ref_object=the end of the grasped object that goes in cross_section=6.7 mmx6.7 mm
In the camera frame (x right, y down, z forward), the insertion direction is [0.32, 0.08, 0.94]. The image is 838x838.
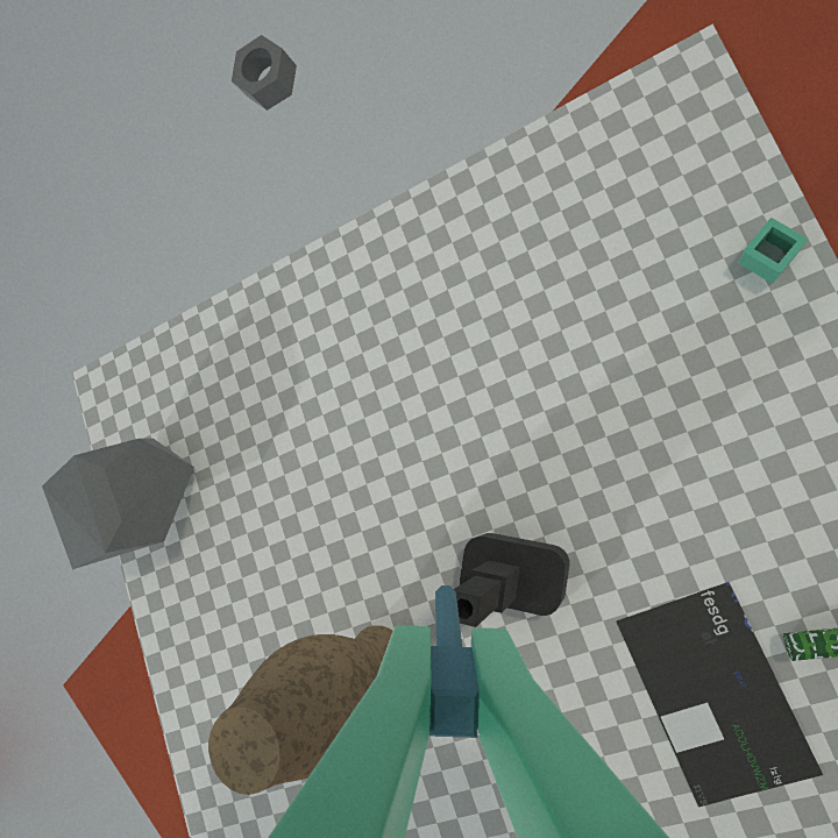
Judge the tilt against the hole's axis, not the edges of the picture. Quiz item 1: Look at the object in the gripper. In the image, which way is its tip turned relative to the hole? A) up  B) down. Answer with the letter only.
A
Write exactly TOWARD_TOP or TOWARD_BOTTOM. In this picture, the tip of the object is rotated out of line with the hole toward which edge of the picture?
TOWARD_TOP
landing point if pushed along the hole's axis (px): [465, 583]
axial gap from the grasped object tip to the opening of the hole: 25.1 mm
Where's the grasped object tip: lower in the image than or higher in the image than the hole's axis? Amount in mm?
higher, 9.3 mm
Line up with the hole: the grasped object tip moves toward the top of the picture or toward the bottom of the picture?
down
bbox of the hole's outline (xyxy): [453, 598, 472, 619]
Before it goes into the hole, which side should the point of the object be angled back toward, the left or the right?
It should be angled back toward the right.
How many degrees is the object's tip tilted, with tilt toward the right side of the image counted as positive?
-18.0°
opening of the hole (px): [463, 608]
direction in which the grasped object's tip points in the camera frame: [0.01, -0.04, 1.00]
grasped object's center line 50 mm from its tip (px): [449, 656]
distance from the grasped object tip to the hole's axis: 9.4 mm
